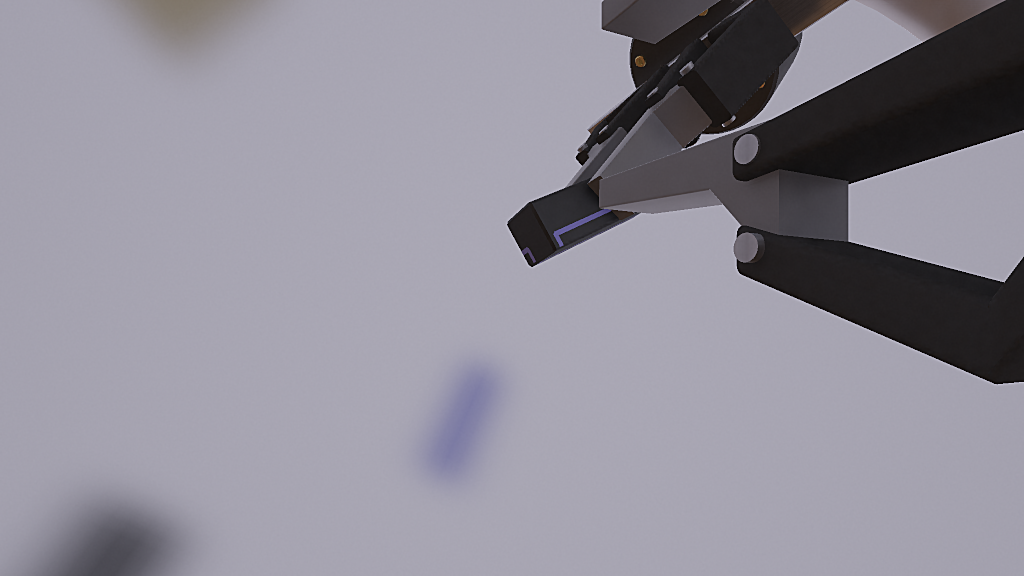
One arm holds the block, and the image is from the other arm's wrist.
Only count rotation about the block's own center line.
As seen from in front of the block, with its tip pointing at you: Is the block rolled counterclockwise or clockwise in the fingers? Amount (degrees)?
Counterclockwise, 5°
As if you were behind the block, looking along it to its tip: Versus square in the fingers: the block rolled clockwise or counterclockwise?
Clockwise
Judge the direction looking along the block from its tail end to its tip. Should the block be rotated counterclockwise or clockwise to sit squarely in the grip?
Counterclockwise
